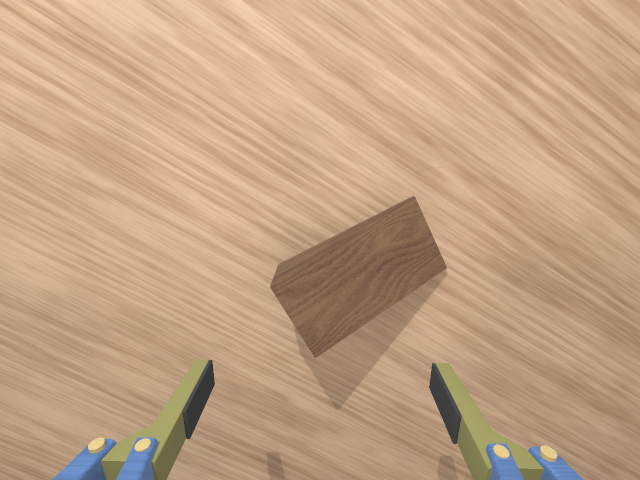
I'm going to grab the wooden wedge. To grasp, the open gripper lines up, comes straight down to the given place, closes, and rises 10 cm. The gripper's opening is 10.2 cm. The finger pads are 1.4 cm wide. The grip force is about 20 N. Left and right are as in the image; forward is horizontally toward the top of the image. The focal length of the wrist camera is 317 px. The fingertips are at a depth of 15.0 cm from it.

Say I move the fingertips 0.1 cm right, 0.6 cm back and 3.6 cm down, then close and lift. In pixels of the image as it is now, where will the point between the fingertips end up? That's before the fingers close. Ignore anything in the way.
(323, 339)

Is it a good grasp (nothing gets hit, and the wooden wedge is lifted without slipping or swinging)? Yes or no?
No
